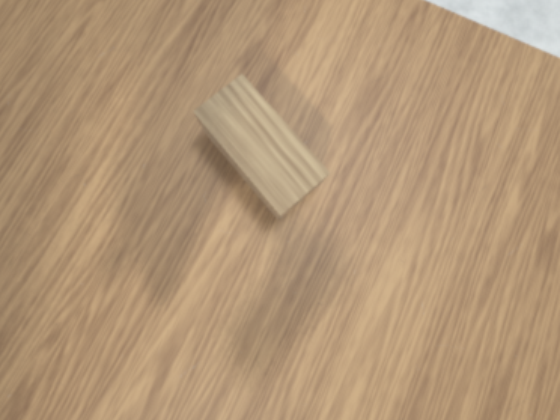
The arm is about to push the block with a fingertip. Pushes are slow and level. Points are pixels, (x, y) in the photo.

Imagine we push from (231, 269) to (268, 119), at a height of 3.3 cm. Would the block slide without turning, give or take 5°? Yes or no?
No
